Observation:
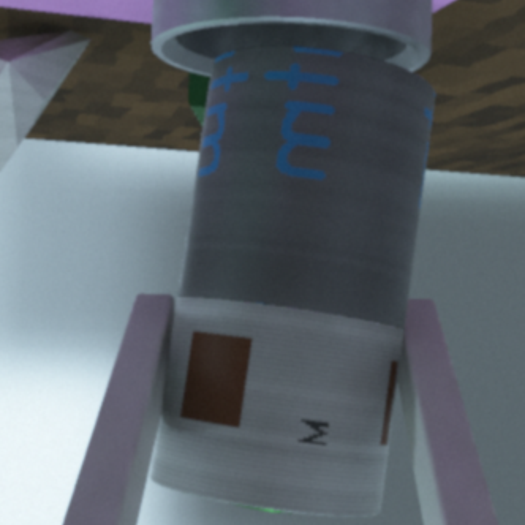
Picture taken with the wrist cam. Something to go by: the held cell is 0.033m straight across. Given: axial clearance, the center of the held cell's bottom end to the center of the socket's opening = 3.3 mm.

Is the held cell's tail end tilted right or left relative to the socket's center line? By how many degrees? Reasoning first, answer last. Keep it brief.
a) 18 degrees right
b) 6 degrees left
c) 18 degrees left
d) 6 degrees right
Tip at [323, 80]
50 mm back along its center line: [275, 419]
If it were straight, that would be at [309, 421]
The difference has a component of 34.6 px left
At about 6.92 px/mm, that's 34.6 / 6.92 = 5.0 mm
Its tail end leans asin(5.0 / 50) = 6° that way, so its tip points right
Answer: b

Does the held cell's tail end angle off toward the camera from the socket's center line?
Yes
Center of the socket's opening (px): [290, 56]
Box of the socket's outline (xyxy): [175, 27, 405, 81]
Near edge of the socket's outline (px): [289, 27]
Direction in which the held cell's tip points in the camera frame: [0.14, -0.99, 0.09]
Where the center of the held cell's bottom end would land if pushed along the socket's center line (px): [324, 58]
